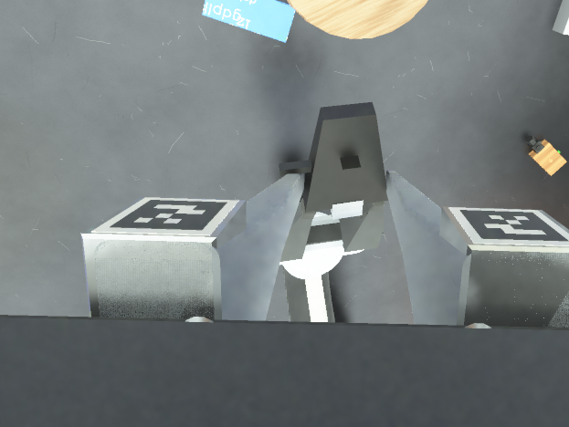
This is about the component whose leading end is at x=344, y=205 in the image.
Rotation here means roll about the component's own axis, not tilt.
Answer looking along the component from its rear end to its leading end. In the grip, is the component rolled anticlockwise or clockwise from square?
Anticlockwise
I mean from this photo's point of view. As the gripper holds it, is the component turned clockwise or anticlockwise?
Anticlockwise
